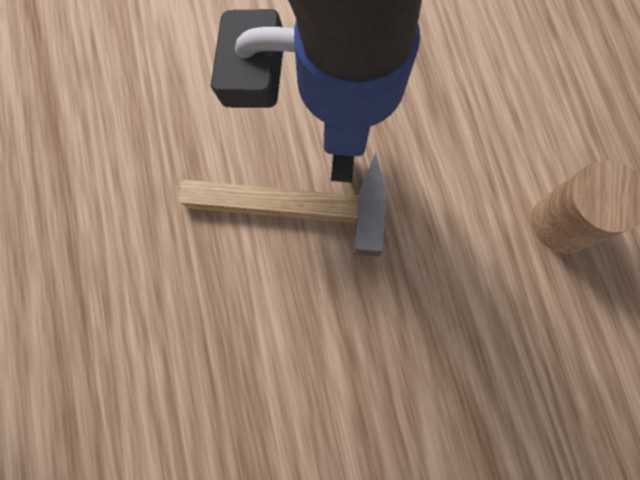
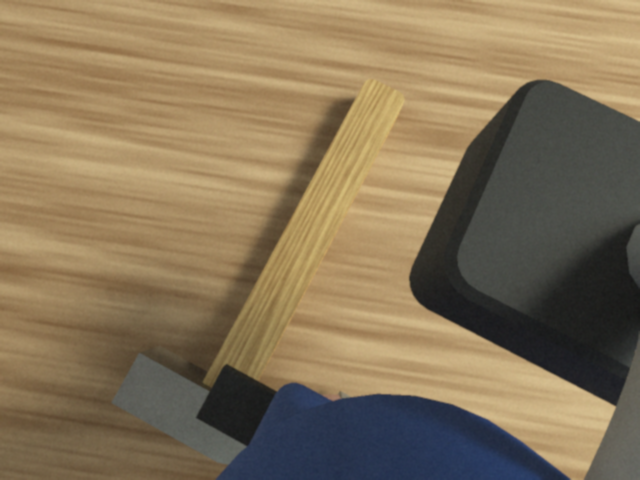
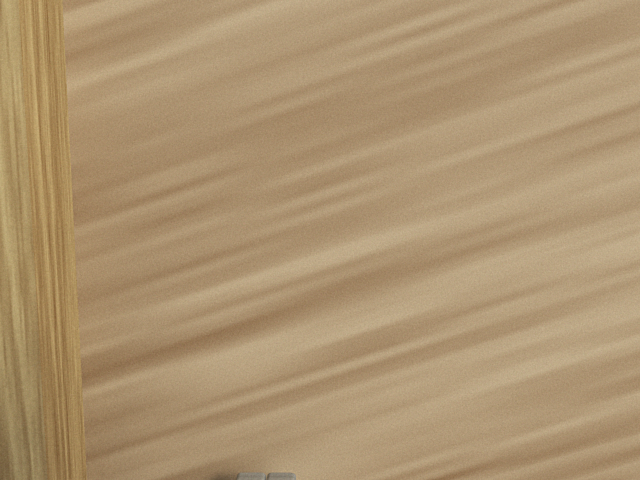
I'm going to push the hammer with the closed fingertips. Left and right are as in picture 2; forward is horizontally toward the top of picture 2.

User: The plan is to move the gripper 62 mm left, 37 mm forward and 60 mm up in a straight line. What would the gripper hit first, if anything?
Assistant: Nothing
